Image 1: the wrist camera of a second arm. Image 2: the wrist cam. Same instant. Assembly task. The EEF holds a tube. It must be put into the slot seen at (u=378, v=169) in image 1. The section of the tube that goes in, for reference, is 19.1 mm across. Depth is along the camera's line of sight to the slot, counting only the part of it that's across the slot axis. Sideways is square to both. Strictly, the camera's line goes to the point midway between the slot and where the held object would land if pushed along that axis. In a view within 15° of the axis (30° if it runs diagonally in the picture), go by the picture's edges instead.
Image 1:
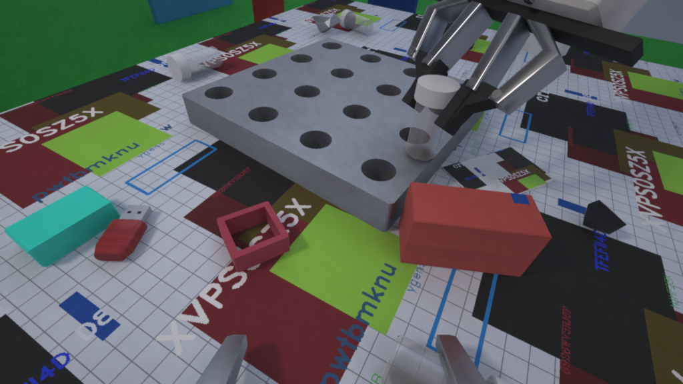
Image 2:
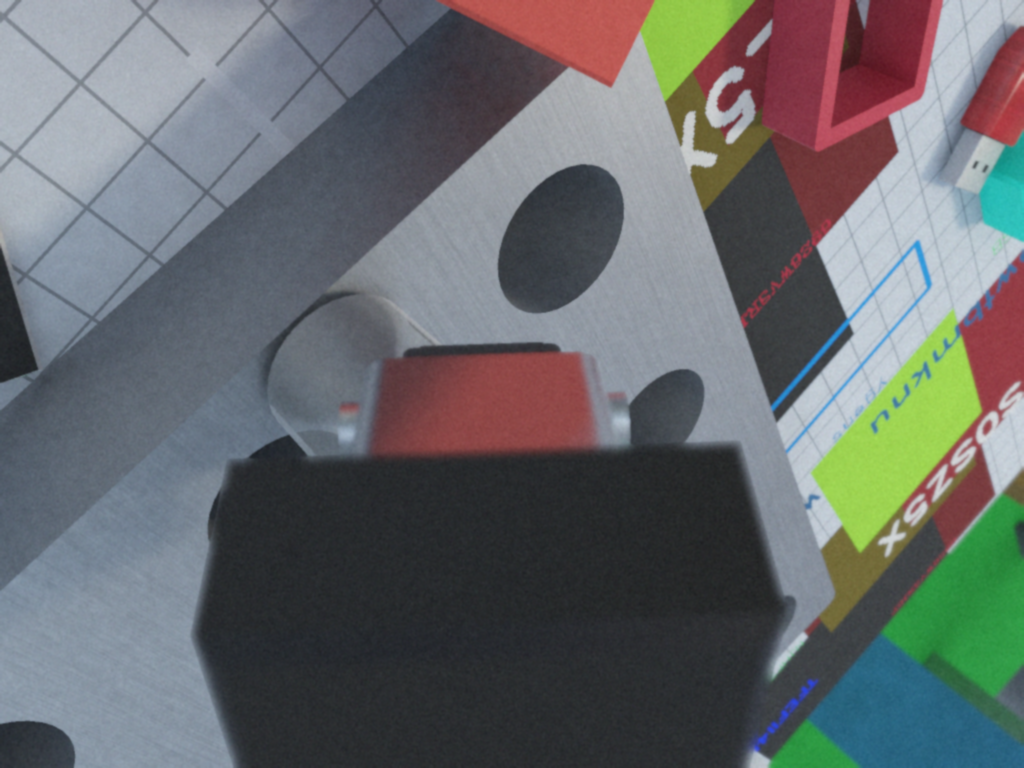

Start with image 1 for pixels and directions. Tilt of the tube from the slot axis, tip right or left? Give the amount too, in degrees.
Right, 1°
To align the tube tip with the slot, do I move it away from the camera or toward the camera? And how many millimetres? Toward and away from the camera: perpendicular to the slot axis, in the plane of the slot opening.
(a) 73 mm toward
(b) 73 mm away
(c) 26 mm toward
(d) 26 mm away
c
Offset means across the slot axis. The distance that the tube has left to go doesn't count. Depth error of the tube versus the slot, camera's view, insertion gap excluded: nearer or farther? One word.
farther
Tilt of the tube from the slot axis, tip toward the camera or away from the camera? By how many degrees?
Toward, 1°
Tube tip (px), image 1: [420, 152]
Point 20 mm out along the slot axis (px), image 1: [383, 141]
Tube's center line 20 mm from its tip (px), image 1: [427, 124]
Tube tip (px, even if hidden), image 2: [337, 363]
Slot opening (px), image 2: [562, 241]
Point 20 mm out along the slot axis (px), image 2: [671, 313]
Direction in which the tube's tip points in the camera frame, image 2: [-0.61, -0.52, 0.60]
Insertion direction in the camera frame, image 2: [-0.61, -0.50, 0.62]
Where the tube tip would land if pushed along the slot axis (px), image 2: [336, 361]
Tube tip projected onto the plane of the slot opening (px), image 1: [420, 152]
